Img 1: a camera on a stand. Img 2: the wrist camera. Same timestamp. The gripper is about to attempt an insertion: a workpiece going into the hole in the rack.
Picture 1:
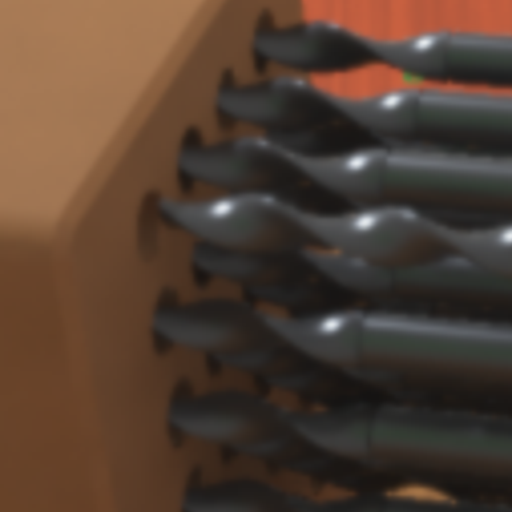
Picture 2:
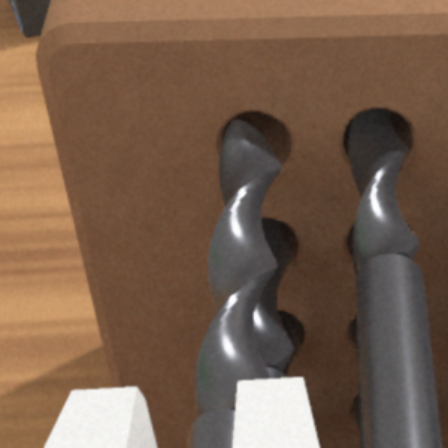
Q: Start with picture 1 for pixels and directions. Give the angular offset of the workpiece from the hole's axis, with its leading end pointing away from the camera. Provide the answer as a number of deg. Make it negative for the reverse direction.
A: 1

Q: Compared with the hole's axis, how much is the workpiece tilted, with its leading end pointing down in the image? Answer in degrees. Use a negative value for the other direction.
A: -1

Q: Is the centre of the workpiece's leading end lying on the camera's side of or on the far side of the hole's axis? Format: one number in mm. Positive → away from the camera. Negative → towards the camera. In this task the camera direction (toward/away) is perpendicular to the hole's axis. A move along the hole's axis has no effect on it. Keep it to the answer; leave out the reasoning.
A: -0.9

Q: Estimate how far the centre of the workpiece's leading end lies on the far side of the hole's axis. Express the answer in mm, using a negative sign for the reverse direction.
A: -0.9
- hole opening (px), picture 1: (150, 225)
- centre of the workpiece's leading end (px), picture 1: (168, 214)
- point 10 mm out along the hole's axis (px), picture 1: (266, 236)
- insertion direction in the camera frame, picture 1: [-0.97, -0.08, 0.22]
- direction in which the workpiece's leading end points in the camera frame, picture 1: [-0.97, -0.09, 0.23]
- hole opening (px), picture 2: (255, 146)
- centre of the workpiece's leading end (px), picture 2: (252, 143)
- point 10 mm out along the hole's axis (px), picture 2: (252, 221)
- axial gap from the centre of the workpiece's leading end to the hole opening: 1.7 mm
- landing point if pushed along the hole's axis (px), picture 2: (252, 130)
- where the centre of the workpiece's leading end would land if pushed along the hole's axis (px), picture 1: (147, 212)

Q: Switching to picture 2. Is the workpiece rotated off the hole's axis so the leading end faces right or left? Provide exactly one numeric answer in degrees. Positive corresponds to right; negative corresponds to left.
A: 1
